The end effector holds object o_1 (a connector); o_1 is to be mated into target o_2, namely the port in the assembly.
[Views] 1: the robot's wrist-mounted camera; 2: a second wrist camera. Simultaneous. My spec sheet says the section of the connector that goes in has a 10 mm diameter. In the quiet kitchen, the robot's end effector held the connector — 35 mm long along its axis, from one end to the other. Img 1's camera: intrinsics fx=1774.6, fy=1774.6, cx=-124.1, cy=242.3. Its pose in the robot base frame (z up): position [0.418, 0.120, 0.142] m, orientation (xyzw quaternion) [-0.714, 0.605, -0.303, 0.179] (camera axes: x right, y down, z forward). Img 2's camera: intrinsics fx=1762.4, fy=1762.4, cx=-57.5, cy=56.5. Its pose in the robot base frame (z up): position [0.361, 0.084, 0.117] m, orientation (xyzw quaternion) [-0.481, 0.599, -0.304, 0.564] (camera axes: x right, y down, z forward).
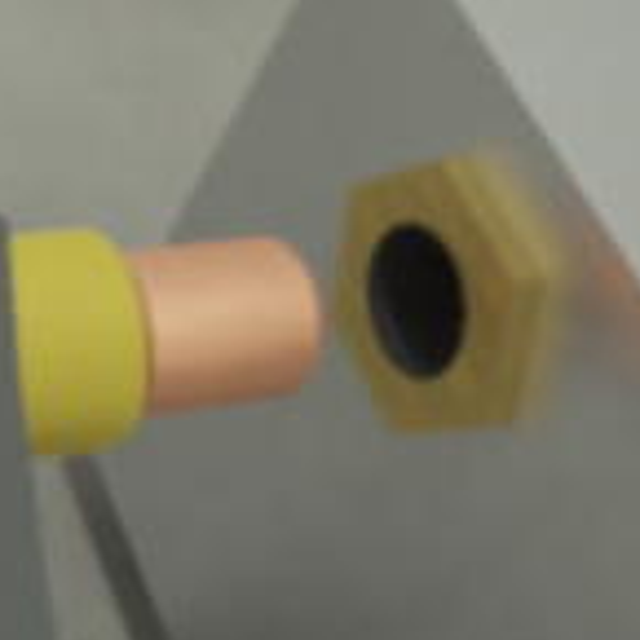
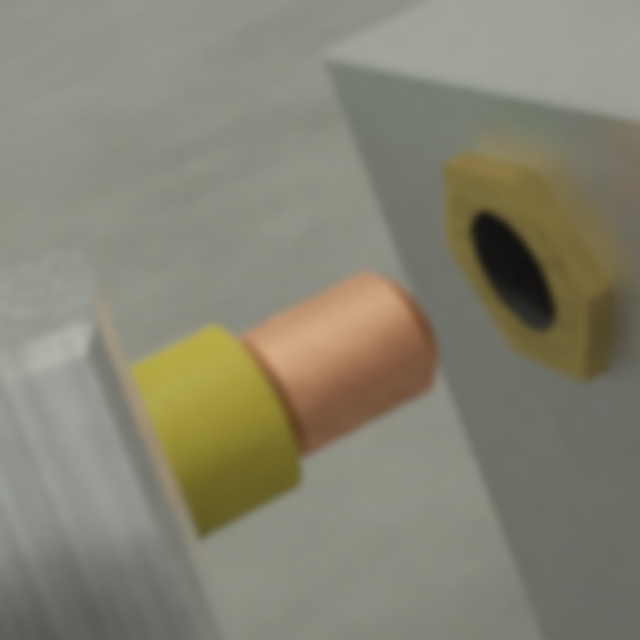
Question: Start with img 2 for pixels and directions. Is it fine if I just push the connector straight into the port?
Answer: Yes. It's lined up and straight, so slide it straight in.
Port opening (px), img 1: [414, 301]
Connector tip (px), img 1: [292, 315]
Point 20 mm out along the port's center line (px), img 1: [139, 333]
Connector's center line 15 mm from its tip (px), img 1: [77, 340]
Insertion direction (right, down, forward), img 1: [0.94, -0.09, 0.34]
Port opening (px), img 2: [512, 271]
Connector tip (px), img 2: [411, 323]
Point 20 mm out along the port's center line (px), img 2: [290, 387]
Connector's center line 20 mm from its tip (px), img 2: [183, 442]
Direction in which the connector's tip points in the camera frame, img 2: [0.89, -0.41, 0.19]
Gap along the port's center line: 9.3 mm
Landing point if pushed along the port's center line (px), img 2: [512, 270]
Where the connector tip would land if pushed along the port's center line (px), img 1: [415, 301]
